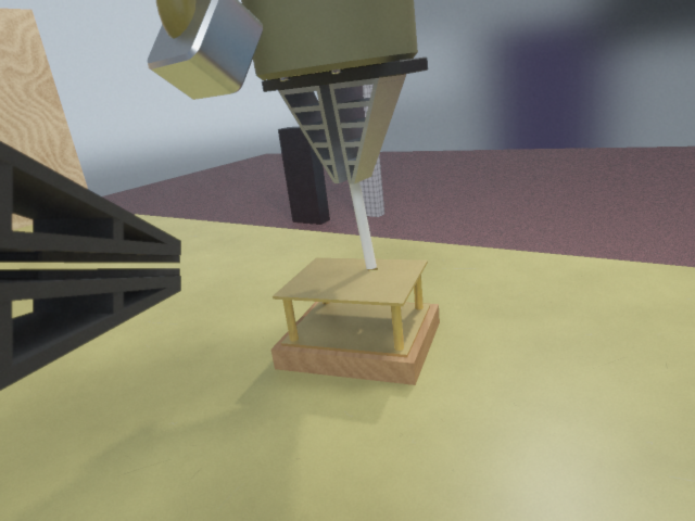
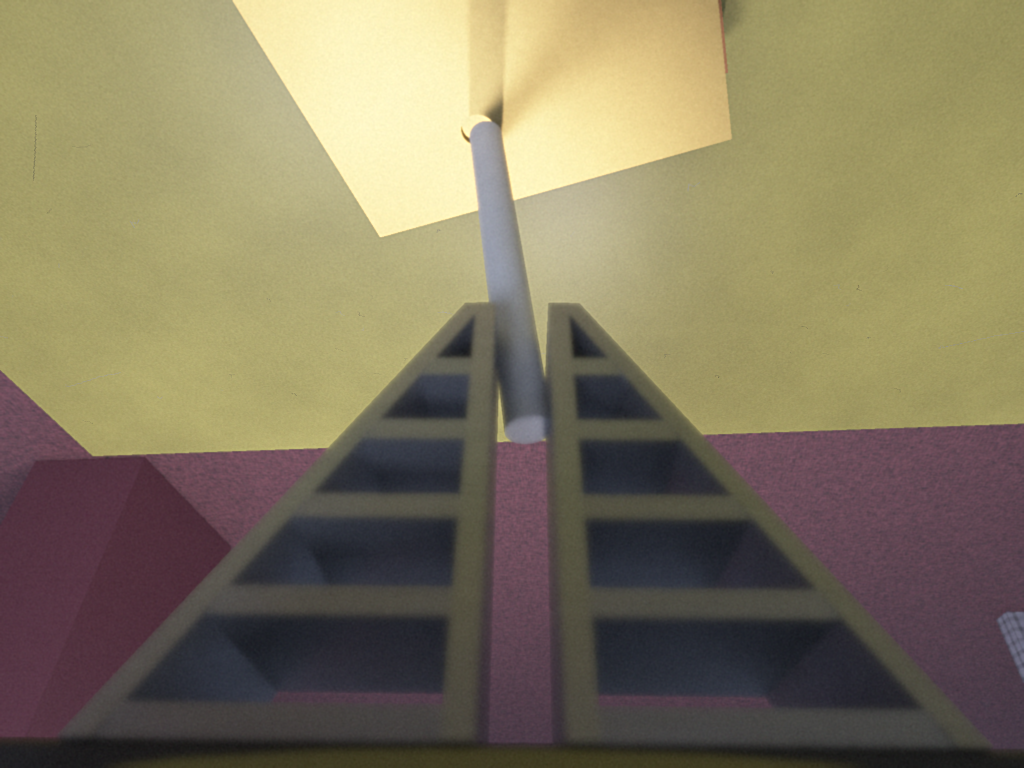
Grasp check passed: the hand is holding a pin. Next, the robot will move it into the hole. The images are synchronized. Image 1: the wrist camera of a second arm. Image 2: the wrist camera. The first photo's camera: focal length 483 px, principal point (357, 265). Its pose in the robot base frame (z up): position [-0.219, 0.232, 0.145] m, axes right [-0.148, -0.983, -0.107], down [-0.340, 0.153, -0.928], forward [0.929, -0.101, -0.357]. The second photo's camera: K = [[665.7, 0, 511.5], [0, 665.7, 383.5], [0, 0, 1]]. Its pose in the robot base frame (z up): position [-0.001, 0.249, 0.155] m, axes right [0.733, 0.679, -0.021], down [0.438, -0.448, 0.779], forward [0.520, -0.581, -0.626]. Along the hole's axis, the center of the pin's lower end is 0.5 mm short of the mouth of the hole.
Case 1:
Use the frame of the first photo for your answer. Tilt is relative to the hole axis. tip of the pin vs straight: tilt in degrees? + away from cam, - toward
-5°

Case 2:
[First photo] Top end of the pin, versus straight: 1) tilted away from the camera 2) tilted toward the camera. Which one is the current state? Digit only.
1

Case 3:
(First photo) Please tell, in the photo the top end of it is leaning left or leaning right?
left

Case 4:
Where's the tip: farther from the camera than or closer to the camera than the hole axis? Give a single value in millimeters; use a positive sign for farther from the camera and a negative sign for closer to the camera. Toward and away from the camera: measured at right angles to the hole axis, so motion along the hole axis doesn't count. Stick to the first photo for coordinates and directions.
1.5

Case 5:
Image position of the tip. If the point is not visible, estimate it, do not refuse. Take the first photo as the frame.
(371, 267)

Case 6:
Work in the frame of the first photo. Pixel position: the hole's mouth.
(372, 269)

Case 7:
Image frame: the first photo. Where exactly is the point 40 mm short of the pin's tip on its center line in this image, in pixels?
(357, 199)

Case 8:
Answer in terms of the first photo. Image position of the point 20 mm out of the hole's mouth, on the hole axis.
(369, 236)

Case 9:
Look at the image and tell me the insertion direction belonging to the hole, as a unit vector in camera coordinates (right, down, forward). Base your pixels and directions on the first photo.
[0.11, 0.93, 0.36]

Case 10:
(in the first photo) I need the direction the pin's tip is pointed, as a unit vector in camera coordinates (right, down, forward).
[0.20, 0.94, 0.27]

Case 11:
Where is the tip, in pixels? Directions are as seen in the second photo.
(485, 135)

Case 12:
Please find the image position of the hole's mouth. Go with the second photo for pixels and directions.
(477, 130)

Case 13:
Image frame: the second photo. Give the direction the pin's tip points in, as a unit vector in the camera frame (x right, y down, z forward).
[-0.11, -0.78, 0.61]

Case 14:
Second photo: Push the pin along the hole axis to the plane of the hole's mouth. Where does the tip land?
(485, 134)

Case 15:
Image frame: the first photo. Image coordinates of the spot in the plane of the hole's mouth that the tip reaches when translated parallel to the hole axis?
(371, 268)
